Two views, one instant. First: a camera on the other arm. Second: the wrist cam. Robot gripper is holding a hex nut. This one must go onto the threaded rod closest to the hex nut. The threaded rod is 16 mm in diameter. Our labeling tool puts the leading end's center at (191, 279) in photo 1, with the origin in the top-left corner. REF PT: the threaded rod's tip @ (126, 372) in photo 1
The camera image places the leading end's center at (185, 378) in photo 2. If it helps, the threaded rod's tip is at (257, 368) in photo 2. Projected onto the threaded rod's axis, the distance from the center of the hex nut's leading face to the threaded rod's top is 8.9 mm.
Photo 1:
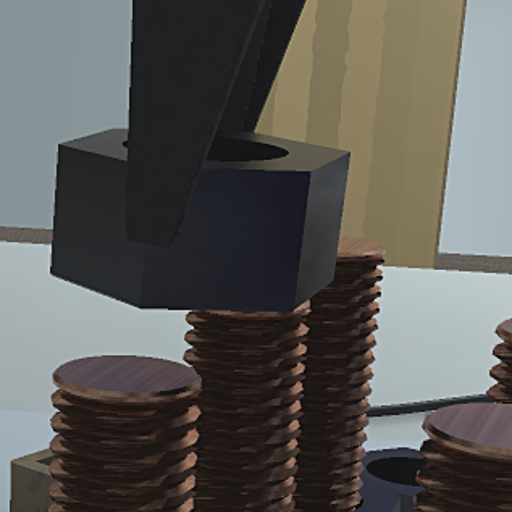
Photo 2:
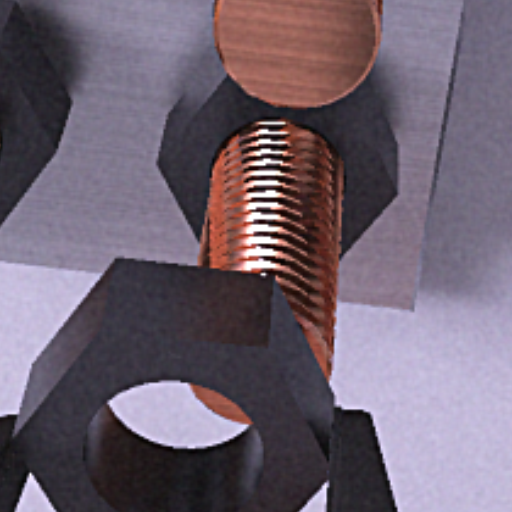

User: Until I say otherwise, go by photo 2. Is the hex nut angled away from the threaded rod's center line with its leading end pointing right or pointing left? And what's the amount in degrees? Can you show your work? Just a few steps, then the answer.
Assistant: Leading end at (185, 378)
10 mm back along its center line: (177, 435)
If it were straight, that would be at (175, 439)
The difference has a component of 1.3 px right
At about 10.78 px/mm, that's 1.3 / 10.78 = 0.1 mm
Its back end leans asin(0.1 / 10) = 1° that way, so its leading end points left
Final answer: Left, 1 deg

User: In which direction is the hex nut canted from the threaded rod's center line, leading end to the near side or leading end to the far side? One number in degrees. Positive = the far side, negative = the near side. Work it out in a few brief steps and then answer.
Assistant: Leading end at (185, 378)
10 mm back along its center line: (177, 435)
If it were straight, that would be at (175, 439)
The difference has a component of 3.9 px to the near side
At about 8.53 px/mm, that's 3.9 / 8.53 = 0.5 mm
Its back end leans asin(0.5 / 10) = 3° that way, so its leading end points to the far side
Final answer: 3

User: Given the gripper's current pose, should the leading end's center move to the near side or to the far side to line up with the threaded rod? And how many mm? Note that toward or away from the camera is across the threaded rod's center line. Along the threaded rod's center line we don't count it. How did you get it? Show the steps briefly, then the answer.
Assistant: Photo 2: leading end at (185, 378), threaded rod at (257, 368)
Photo 1: leading end at (191, 279), threaded rod at (126, 372)
Let g be the gap along the axis, d the offset away from photo 2's camera, and s the offset to the right in photo 2
s ≈ -7.0 mm
In photo 2 it looks 1.7 mm out along the axis: 0.57 g + 0.82 d + 0.03 s = 1.7
In photo 1 it looks 9.9 mm out along the axis: 0.96 g + 0.1 d - 0.24 s = 9.9
Solving: g = 9.0 mm, d = -3.9 mm
Final answer: Far side, 3.9 mm

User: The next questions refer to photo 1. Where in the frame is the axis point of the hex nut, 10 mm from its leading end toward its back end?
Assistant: (201, 183)

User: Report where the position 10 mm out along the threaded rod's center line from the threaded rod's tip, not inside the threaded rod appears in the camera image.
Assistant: (130, 277)

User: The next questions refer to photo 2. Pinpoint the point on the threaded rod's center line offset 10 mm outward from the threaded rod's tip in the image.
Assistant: (251, 425)

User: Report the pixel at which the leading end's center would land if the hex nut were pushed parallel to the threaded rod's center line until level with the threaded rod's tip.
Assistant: (193, 328)

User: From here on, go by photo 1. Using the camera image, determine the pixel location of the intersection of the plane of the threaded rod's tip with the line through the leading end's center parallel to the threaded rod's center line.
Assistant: (186, 362)

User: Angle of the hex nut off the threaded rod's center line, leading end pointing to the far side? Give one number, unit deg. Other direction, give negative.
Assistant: 2
